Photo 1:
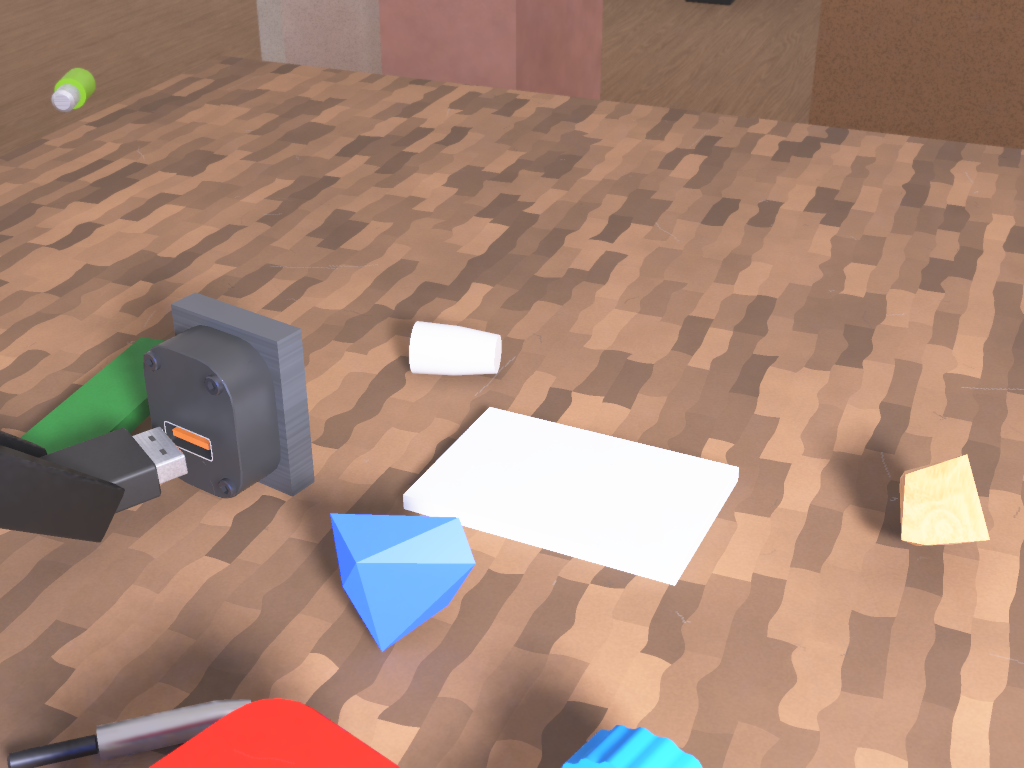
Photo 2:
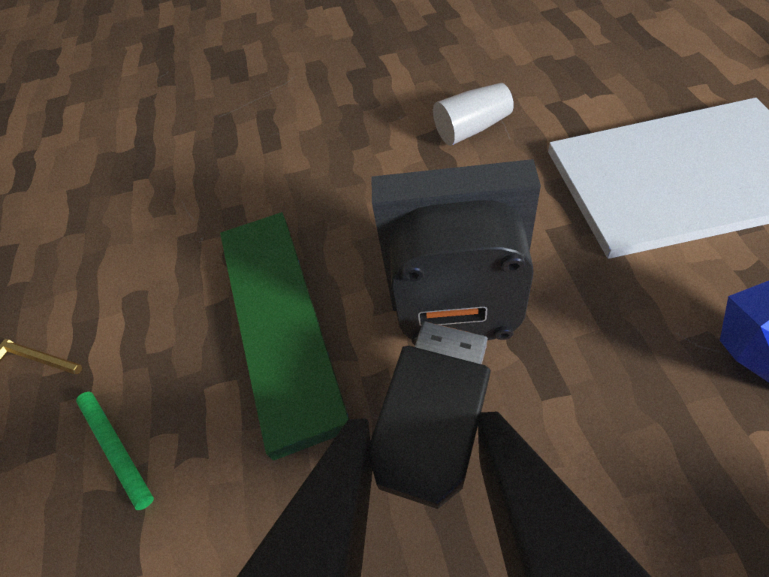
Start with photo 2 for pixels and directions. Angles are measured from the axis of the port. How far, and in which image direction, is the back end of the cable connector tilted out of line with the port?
20° to the left
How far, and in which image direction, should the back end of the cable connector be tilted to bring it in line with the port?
20° to the right
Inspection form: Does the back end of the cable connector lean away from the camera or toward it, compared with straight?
The back end leans 2° away from the camera.
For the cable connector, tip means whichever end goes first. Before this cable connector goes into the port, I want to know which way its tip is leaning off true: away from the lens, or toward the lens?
Toward the lens
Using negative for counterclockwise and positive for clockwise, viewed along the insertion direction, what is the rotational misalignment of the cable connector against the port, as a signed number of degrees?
+2°
